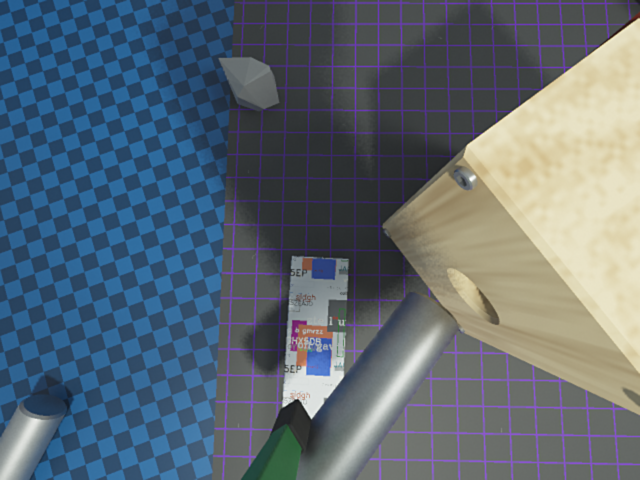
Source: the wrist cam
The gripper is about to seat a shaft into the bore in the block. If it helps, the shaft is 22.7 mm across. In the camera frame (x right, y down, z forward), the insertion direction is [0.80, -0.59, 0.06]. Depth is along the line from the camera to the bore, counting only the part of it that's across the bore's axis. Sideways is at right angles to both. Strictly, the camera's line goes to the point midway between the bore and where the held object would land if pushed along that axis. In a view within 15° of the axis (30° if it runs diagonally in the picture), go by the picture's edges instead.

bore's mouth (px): (471, 295)
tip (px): (433, 308)
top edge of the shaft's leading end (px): (412, 292)
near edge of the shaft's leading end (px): (439, 303)
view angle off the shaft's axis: 74°
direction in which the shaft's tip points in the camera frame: [0.65, -0.72, 0.26]
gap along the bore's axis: 15 mm
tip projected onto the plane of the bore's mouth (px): (463, 285)
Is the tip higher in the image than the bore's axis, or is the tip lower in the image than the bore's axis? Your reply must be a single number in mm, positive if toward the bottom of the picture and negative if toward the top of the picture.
-5
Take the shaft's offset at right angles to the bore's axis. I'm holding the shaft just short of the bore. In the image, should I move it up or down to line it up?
down
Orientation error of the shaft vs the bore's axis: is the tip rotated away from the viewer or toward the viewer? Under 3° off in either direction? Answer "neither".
away
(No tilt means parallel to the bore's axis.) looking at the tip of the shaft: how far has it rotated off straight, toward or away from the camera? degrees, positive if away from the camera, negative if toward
+7°
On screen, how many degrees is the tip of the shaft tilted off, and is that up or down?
15°, up
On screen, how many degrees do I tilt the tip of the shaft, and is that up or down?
15°, down
